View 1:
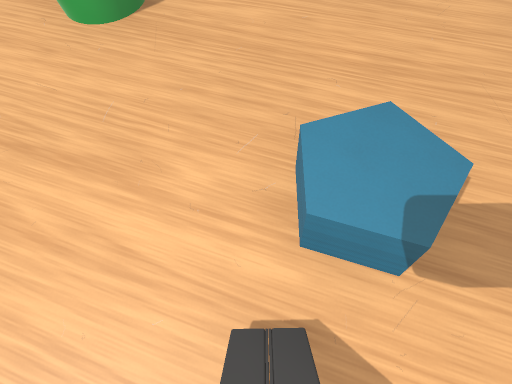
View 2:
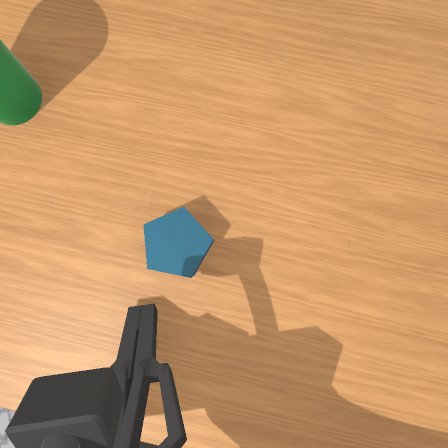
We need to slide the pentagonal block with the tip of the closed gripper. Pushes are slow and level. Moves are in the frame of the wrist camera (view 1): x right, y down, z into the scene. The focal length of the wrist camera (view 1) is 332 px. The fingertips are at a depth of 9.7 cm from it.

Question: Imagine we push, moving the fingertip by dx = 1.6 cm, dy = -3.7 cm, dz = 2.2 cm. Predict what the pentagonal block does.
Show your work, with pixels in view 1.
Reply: The push goes from [268, 345] to [310, 214].
In view 1, it goes mostly up.
The center of mass is at [368, 186]. Projected to the push's height, it's at [363, 196].
The push's line passes left of the center of mass.
Pushing up, left of the center of mass, turns it clockwise.
Answer: It slides, and turns clockwise by about 15° (seen from above).

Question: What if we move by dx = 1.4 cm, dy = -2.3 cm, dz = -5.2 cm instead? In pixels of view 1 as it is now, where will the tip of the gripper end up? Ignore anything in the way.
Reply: [387, 349]

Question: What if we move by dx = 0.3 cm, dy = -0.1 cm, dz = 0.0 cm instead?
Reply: [278, 342]
